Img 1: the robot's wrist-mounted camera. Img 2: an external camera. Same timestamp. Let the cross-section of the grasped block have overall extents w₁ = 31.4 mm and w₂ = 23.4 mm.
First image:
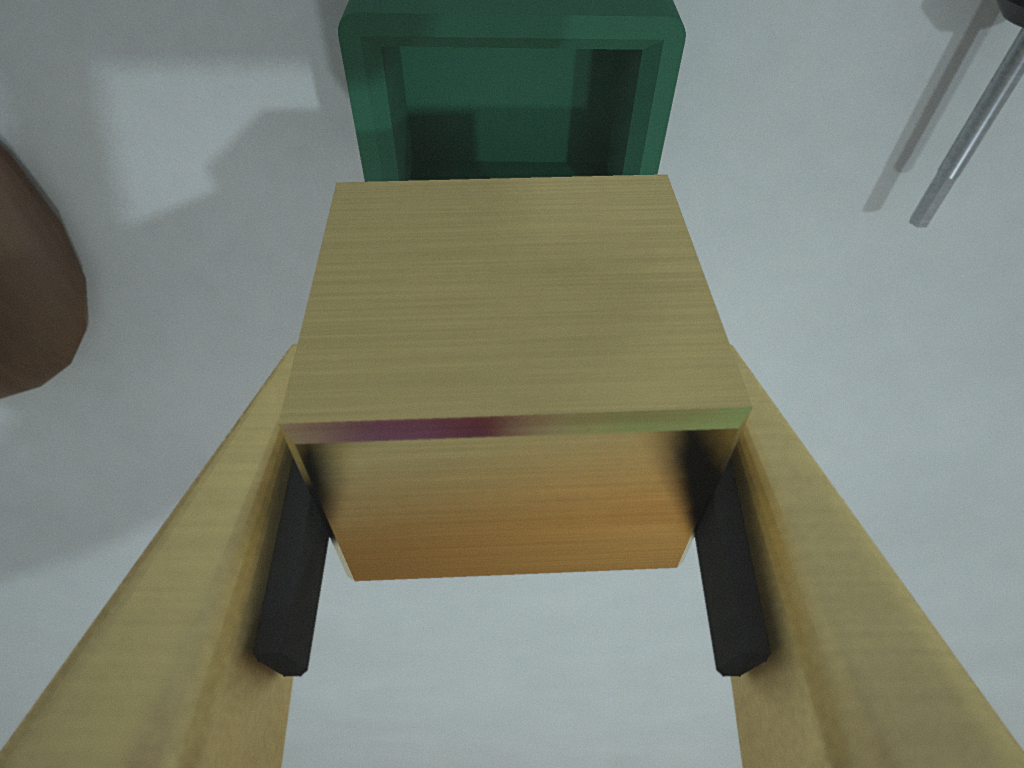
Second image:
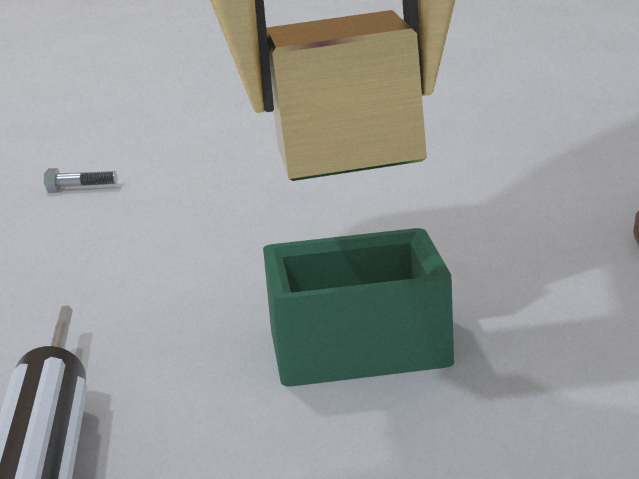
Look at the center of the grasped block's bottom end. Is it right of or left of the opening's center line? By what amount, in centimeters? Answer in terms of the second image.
0.09 cm right

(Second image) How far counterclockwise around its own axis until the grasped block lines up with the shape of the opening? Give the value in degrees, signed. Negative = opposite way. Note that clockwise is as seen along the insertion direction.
-1

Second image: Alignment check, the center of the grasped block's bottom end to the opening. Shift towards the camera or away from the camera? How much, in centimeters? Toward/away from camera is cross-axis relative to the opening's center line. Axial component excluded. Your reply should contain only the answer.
0.08 cm away

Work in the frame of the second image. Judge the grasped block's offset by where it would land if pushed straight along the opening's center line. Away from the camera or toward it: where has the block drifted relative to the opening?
Toward it

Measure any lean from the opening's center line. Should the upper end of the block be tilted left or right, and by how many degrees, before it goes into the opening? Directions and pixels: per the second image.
Right, 2 degrees

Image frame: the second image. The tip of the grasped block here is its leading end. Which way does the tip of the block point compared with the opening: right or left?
Right
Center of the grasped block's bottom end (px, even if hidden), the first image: (503, 268)
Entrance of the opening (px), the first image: (510, 147)
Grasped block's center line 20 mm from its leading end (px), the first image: (511, 412)
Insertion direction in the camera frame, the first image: [0.00, -0.77, 0.64]
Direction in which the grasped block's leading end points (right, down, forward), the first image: [-0.04, -0.76, 0.65]
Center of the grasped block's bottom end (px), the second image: (350, 156)
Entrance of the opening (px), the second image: (353, 261)
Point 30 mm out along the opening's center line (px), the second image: (345, 142)
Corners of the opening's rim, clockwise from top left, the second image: (281, 249), (409, 235), (430, 273), (291, 289)
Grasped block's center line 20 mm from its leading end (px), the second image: (341, 73)
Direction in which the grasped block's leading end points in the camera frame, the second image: [0.11, 0.92, 0.38]
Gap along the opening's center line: 2.67 cm
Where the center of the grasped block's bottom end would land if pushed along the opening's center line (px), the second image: (357, 262)
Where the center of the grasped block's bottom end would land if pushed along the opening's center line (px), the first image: (505, 141)
